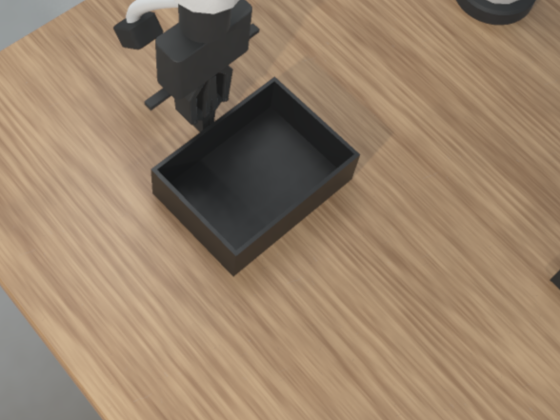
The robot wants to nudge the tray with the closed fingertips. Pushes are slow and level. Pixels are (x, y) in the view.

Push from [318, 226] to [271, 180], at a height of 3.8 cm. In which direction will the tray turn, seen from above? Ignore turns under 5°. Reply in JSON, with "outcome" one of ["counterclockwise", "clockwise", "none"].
{"outcome": "none"}
